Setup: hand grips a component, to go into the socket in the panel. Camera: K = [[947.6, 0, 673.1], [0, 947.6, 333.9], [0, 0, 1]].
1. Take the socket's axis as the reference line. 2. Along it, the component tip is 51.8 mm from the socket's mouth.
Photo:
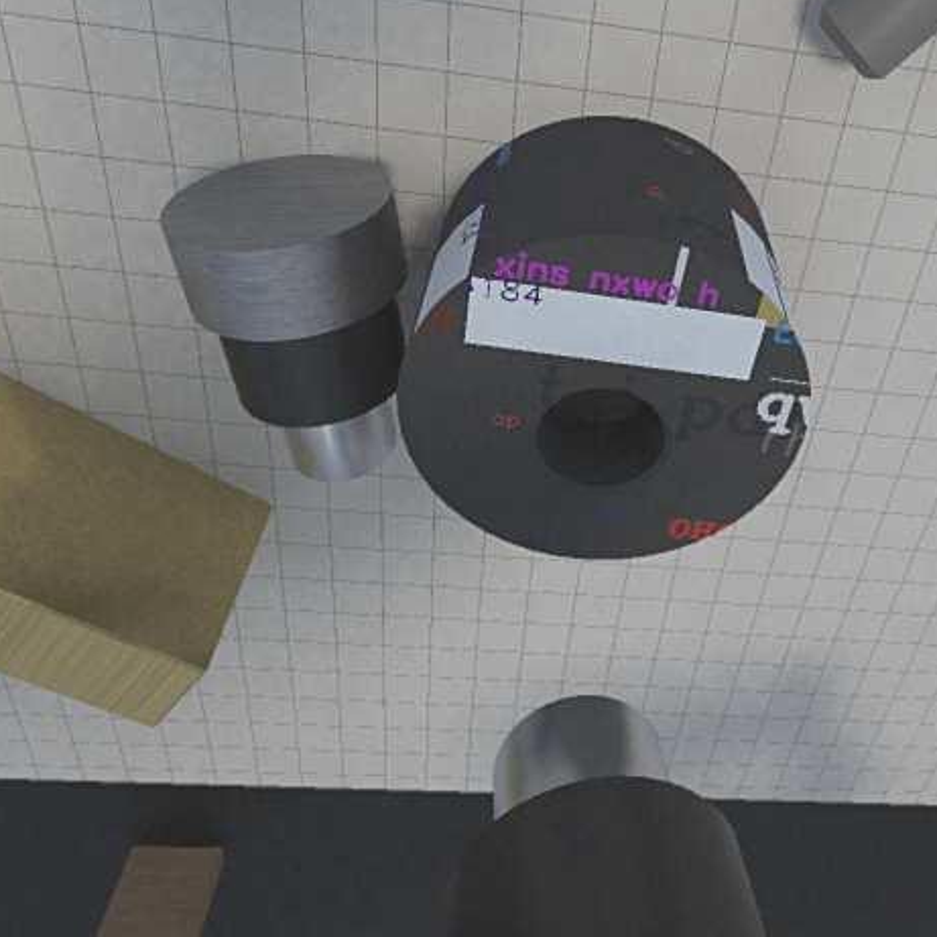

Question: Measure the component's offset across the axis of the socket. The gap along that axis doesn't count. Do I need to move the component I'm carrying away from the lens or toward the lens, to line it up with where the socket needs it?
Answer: I need to move it toward the lens.
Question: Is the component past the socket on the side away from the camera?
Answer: Yes
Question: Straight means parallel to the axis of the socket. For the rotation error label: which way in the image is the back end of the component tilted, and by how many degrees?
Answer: Right, 7.2°
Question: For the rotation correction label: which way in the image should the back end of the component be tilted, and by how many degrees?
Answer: Left, 7.2°
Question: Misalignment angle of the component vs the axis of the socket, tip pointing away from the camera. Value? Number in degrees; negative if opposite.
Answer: 13.6
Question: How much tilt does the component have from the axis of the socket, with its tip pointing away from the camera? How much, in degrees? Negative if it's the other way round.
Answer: 13.6
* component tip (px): [577, 759]
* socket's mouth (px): [601, 443]
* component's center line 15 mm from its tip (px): [593, 868]
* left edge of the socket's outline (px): [536, 443]
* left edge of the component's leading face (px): [497, 769]
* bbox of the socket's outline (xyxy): [536, 391, 665, 490]
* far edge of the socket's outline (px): [600, 490]
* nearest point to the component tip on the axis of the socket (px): [601, 733]
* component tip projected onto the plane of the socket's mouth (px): [584, 466]
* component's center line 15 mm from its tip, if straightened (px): [575, 890]
